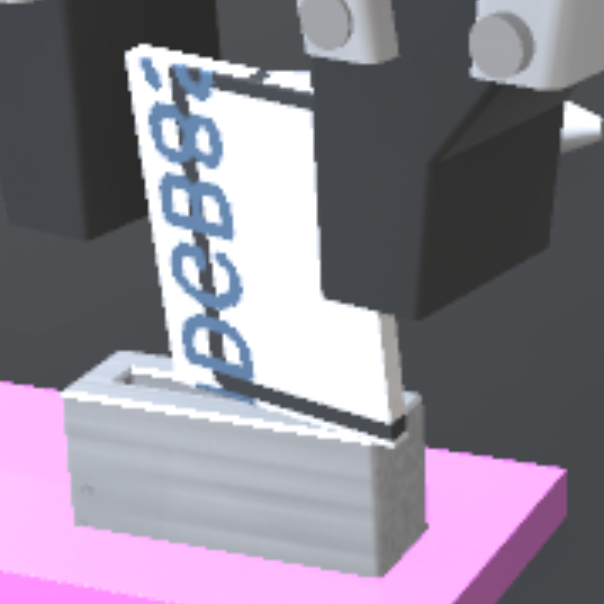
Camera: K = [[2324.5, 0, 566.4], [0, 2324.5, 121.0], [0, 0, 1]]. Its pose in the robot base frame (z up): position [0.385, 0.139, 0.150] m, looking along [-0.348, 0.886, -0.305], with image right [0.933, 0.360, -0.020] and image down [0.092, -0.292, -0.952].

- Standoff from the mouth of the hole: 4.3 mm
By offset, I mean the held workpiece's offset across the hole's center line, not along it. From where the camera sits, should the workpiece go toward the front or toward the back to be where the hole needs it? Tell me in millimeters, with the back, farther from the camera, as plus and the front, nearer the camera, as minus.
+14.3 mm
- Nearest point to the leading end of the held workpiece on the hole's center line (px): (237, 348)
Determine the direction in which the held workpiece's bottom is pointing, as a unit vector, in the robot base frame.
[-0.01, 0.13, -0.99]
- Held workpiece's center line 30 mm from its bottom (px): (247, 94)
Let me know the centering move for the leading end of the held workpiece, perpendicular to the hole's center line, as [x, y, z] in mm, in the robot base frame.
[-10.7, 10.3, 0.0]
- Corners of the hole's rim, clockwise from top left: (116, 380), (132, 368), (367, 403), (354, 416)
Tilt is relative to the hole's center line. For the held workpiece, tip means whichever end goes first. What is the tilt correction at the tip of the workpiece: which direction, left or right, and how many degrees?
Left, 4°
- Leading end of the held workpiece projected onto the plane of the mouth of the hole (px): (291, 455)
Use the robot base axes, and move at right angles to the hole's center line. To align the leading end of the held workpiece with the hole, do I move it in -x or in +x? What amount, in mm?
-x, 10.7 mm
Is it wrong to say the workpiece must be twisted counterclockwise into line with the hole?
No
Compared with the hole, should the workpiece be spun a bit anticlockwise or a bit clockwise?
anticlockwise
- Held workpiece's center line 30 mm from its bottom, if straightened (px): (268, 77)
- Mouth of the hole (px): (240, 392)
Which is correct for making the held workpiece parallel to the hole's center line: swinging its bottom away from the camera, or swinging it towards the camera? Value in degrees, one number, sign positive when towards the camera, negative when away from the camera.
7
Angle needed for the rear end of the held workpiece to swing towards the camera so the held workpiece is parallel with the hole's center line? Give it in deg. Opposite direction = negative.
-7
